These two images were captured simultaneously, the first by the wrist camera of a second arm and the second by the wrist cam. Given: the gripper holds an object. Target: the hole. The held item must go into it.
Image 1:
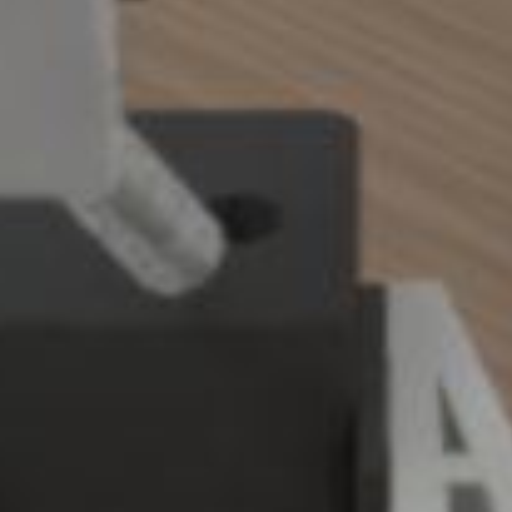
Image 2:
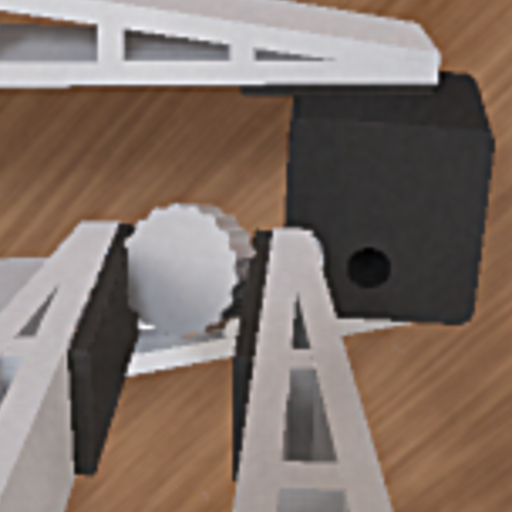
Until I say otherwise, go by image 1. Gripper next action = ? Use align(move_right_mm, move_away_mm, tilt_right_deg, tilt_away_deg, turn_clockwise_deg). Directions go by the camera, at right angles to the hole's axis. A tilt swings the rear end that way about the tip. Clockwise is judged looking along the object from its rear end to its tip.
align(3.9, 8.6, 24, 21, 0)
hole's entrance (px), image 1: (238, 218)
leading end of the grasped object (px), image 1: (182, 255)
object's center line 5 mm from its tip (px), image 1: (146, 217)
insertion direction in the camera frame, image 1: [0.00, 0.83, 0.55]
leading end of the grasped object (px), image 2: (304, 256)
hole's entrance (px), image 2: (368, 268)
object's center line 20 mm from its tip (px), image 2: (240, 263)
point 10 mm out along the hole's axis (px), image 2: (369, 304)
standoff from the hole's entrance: 3 mm
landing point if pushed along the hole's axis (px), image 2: (305, 245)
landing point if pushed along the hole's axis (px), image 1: (185, 294)
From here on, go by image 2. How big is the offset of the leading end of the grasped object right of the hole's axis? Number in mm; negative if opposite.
-9
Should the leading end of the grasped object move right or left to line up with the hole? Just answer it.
right
